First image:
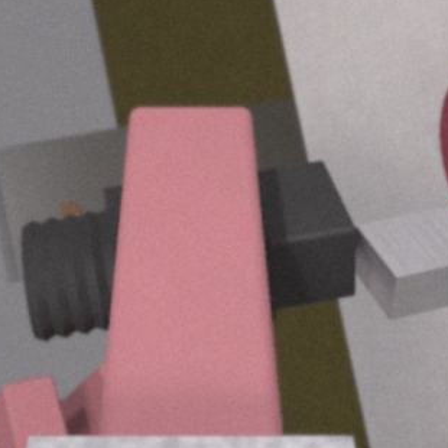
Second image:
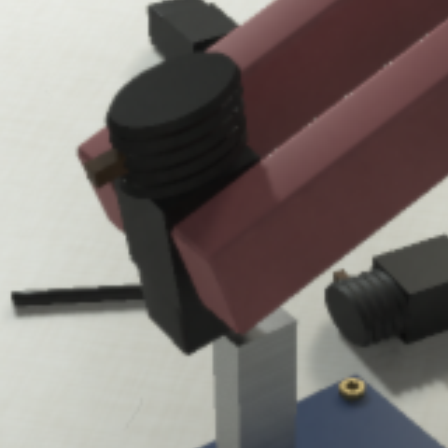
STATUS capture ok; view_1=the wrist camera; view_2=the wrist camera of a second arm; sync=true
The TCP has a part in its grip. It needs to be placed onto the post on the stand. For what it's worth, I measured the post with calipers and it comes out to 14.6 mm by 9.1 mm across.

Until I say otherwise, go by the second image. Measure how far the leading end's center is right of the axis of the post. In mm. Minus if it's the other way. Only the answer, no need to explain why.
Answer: -9.0
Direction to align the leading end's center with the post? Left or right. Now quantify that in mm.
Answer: right, 9.0 mm
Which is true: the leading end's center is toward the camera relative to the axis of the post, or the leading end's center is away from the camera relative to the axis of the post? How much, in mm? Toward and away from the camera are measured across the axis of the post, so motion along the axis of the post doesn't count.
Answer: toward, 0.1 mm
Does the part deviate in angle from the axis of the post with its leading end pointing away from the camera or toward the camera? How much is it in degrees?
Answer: away, 10°
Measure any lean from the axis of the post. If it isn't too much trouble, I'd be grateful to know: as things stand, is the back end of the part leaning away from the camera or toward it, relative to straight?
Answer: Toward
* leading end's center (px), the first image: [338, 226]
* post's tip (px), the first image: [372, 272]
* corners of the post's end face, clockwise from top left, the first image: [356, 225], [396, 277], [390, 320], [351, 266]
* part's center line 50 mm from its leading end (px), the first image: [46, 277]
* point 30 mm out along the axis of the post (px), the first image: [203, 309]
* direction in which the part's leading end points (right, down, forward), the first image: [0.98, -0.17, 0.07]
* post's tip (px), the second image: [254, 322]
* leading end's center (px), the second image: [208, 311]
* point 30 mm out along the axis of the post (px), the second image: [252, 189]
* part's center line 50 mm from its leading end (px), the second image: [174, 102]
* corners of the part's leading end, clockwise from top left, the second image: [145, 314], [229, 266], [272, 307], [187, 358]
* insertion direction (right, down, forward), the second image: [0.04, 0.67, 0.74]
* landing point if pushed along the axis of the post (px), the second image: [209, 324]
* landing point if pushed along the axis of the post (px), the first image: [355, 222]
